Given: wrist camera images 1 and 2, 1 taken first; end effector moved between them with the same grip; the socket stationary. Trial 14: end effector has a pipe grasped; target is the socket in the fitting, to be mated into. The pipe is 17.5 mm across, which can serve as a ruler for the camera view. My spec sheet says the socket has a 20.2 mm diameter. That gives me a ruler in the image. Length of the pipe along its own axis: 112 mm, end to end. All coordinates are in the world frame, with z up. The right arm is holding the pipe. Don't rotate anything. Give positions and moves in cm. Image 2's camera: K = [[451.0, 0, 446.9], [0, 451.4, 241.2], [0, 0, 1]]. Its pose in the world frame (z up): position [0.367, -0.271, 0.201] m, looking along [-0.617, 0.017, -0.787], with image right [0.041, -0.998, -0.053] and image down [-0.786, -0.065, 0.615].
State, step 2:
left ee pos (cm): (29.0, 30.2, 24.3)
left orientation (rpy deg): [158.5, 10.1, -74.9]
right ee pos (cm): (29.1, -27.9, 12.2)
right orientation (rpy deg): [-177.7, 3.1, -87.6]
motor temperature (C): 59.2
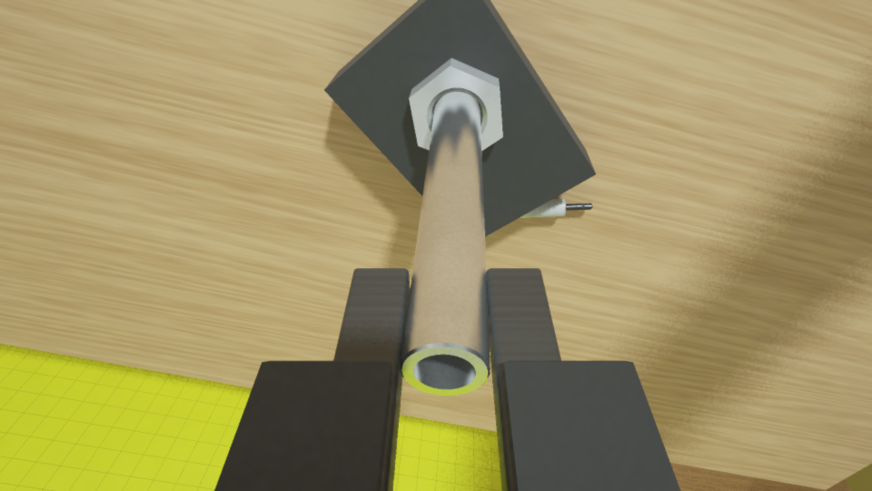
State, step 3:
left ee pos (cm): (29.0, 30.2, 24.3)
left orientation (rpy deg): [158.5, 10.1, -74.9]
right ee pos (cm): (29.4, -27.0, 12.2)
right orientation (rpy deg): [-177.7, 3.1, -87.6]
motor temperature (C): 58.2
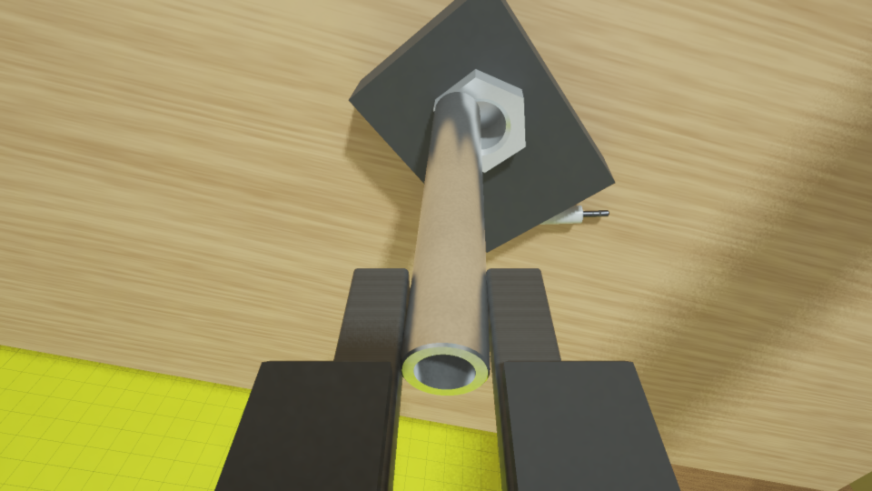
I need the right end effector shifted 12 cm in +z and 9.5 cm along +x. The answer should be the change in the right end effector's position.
(9.5, 0.0, 12.0)

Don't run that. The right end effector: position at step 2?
(29.1, -27.9, 12.2)
